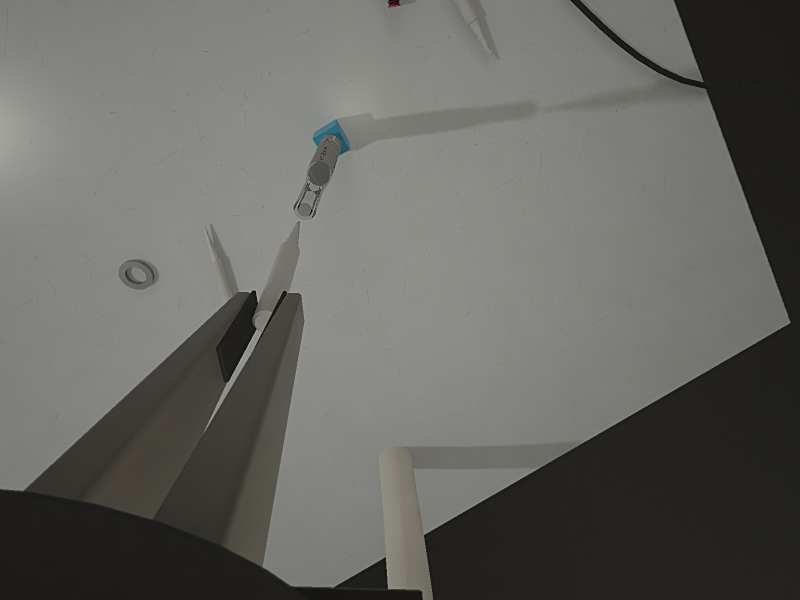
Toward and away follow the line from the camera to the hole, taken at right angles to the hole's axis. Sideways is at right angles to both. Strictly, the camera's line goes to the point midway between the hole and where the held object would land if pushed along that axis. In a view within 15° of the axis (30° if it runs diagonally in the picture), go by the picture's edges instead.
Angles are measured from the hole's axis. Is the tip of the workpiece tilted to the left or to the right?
The tip is tilted to the left.
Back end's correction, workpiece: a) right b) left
b
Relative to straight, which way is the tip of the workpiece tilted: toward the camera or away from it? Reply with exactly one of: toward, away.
away
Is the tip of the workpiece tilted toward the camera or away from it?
away
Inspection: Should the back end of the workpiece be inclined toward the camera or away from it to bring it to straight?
The back end should be inclined 2° away from the camera.
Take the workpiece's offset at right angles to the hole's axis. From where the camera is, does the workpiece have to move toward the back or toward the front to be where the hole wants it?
front
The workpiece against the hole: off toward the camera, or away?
away
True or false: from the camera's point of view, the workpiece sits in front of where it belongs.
False
